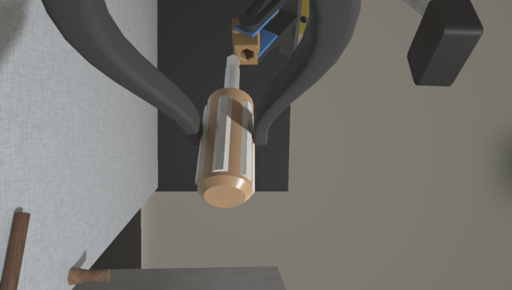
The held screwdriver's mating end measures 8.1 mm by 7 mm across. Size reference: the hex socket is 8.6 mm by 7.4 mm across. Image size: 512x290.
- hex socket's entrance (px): [246, 55]
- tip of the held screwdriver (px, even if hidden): [233, 59]
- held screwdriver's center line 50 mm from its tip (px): [229, 120]
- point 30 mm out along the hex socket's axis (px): [248, 92]
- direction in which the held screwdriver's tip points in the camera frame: [0.00, -0.77, 0.64]
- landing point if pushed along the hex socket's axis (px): [233, 56]
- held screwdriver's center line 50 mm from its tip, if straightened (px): [234, 125]
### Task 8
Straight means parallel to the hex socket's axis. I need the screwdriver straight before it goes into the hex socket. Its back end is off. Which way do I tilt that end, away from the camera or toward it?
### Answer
Away from the camera.
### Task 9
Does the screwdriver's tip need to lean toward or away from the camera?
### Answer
It needs to lean toward the camera.
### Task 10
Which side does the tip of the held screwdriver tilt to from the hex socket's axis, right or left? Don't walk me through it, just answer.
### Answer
right
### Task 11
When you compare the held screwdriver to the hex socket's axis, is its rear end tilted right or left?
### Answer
left
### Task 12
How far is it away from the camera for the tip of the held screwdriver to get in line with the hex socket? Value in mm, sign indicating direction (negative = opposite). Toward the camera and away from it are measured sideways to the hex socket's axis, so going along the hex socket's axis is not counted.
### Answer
-1.1
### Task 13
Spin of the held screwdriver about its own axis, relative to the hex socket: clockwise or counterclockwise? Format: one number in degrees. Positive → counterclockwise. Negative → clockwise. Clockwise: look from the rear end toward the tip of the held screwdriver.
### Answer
0
